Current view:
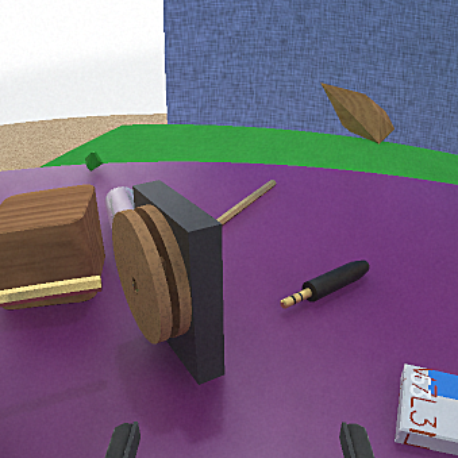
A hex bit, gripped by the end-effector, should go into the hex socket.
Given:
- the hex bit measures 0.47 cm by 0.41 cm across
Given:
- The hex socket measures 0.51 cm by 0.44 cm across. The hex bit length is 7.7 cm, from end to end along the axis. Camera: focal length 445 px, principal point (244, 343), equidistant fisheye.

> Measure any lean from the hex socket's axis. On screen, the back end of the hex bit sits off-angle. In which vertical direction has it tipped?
Up
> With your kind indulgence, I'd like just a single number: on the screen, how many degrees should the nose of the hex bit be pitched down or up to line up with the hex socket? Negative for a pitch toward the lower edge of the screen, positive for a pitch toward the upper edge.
+9°
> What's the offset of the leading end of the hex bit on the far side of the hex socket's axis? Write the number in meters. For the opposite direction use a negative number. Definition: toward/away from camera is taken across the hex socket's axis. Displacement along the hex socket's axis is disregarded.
0.004
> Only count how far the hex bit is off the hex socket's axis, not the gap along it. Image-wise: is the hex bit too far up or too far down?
Too far up
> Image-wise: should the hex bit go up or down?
Down
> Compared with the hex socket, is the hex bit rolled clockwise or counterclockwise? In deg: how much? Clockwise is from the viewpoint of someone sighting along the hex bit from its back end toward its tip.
Hard to tell from this view: somewhere between 29° clockwise and 11° counterclockwise. I'd look again from closer, or from another side.
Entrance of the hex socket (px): (135, 285)
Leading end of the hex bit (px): (101, 283)
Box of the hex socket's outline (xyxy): [132, 277, 138, 293]
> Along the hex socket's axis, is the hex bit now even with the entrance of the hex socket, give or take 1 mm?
No
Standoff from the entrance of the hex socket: 0.009 m
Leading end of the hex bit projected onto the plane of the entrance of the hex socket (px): (128, 274)
